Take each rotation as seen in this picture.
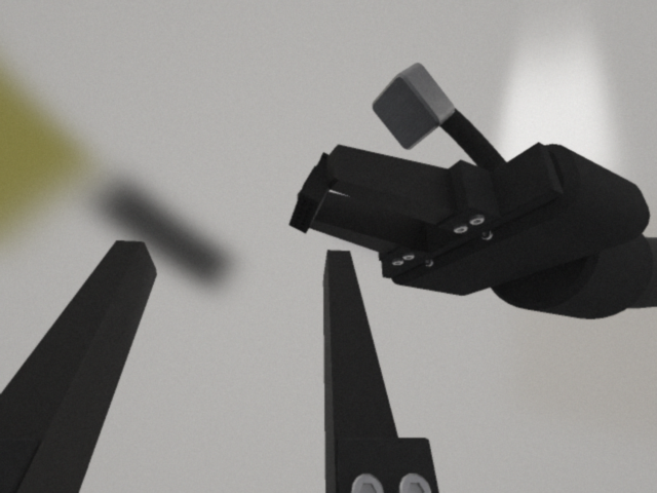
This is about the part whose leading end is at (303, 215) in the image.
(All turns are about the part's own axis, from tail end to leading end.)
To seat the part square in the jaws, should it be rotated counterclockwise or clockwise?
clockwise
